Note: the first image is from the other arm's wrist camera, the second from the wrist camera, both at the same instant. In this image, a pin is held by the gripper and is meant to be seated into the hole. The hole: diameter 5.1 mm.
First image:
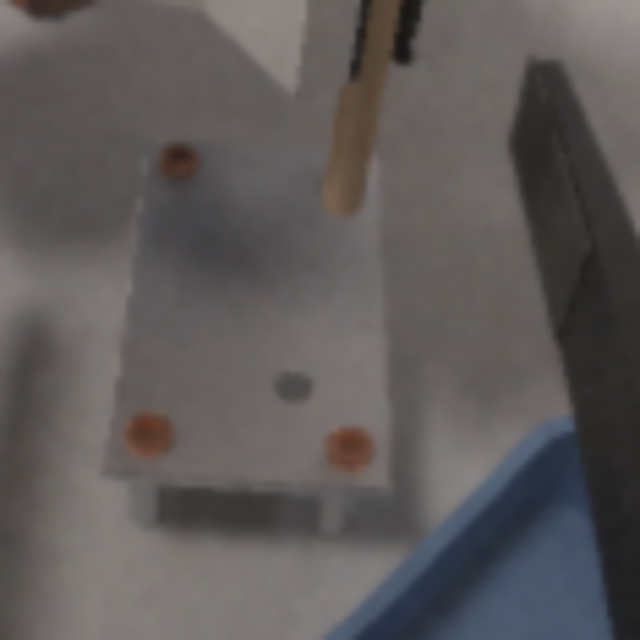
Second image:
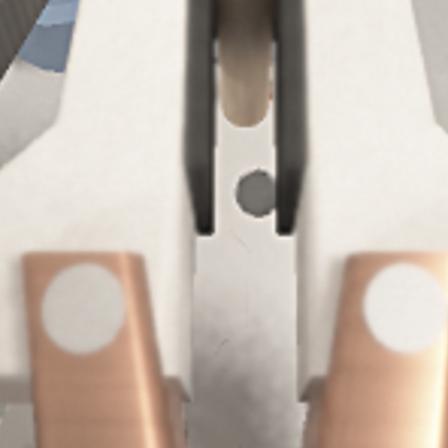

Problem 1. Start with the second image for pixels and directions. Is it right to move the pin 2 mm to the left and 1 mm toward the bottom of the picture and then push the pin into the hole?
Not yet. That move goes the wrong way. Shift the pin 2 mm to the right and 1 mm toward the bottom of the picture. Then slide it straight in.

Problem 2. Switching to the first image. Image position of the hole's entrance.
(294, 385)

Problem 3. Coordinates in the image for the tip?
(342, 201)

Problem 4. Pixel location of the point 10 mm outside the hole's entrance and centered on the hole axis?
(302, 339)

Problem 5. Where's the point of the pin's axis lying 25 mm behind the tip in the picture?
(373, 22)

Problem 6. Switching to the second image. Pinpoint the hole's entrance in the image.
(258, 192)

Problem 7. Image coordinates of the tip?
(245, 103)

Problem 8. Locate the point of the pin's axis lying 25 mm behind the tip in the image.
(245, 15)

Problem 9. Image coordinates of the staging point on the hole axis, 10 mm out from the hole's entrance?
(259, 173)

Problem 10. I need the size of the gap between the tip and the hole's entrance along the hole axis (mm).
35 mm

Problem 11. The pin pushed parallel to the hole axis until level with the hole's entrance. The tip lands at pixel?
(245, 184)

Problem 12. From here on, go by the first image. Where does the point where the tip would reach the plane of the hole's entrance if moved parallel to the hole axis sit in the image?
(308, 387)
